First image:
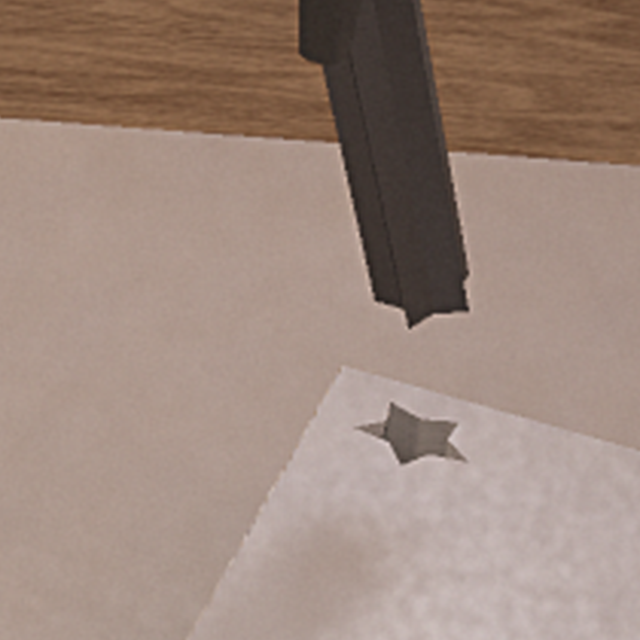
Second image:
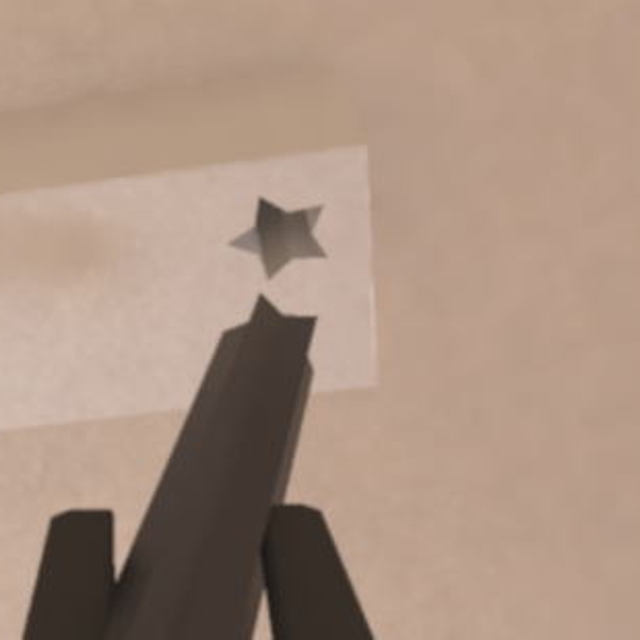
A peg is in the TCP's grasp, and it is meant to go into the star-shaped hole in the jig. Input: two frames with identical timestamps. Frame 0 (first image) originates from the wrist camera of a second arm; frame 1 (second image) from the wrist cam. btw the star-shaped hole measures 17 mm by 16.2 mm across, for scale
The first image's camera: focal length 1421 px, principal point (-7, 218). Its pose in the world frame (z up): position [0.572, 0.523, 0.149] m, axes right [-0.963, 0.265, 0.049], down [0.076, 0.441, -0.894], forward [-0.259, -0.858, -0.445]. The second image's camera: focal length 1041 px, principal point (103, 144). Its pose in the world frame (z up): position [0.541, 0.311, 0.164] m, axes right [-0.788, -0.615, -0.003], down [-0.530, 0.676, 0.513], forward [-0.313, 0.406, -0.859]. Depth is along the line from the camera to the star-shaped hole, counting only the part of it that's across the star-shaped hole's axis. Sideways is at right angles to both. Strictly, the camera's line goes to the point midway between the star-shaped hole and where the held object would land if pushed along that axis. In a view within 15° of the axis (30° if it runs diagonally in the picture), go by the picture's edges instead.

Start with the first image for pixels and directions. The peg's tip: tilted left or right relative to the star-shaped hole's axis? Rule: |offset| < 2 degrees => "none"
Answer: right

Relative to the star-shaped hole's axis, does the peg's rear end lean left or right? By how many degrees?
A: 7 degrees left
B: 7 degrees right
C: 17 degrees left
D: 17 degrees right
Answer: C

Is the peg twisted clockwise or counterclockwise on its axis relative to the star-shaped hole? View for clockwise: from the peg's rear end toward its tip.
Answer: clockwise

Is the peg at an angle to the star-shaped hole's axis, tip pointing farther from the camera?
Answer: yes

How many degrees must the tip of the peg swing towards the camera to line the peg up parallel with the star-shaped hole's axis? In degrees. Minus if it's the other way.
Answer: 13

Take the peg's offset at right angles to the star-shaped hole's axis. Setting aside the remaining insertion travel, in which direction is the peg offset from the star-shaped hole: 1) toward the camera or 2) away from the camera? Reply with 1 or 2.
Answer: 1

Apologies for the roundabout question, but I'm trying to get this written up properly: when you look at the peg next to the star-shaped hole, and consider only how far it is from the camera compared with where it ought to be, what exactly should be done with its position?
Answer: Move it farther from the camera
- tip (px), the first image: (426, 297)
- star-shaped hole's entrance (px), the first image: (414, 435)
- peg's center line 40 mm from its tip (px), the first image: (377, 50)
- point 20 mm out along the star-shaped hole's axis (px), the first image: (439, 320)
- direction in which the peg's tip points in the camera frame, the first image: [0.31, 0.80, 0.51]
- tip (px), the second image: (273, 338)
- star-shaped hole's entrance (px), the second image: (280, 237)
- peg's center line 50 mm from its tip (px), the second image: (197, 576)
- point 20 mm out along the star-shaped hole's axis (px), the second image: (300, 319)
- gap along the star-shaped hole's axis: 25 mm
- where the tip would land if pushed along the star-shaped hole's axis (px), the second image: (252, 231)
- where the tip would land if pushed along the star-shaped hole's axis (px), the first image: (394, 446)
